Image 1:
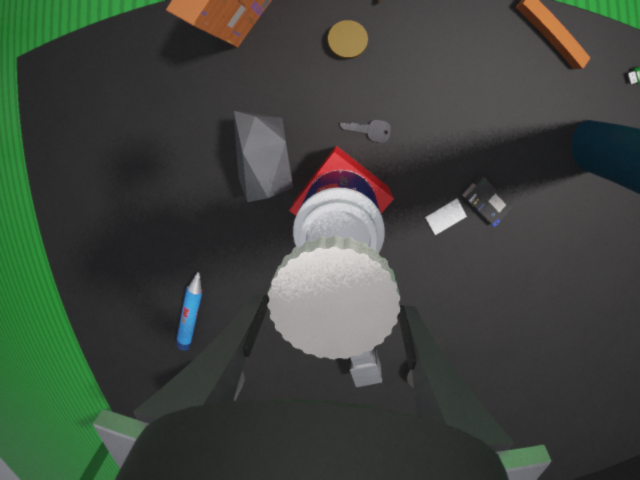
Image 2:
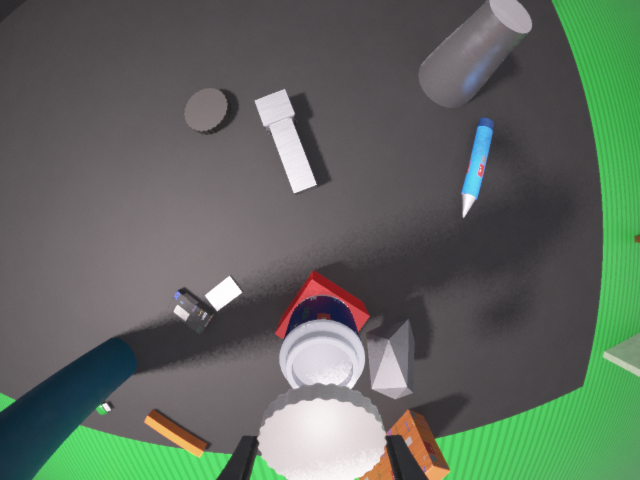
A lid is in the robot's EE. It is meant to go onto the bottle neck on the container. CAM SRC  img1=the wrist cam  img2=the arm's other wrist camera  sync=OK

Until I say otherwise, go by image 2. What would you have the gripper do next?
It's lined up and straight, so guide it straight on.
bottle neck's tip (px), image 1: (338, 242)
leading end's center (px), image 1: (334, 293)
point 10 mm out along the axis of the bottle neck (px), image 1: (337, 249)
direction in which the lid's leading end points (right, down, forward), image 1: [0.07, -0.36, 0.93]
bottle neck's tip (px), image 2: (322, 370)
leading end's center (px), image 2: (321, 430)
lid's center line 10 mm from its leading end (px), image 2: (322, 445)
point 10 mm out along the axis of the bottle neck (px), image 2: (322, 379)
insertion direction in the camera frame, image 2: [0.00, -0.08, 1.00]
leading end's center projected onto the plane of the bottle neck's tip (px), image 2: (321, 370)
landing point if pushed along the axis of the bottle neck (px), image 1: (338, 242)
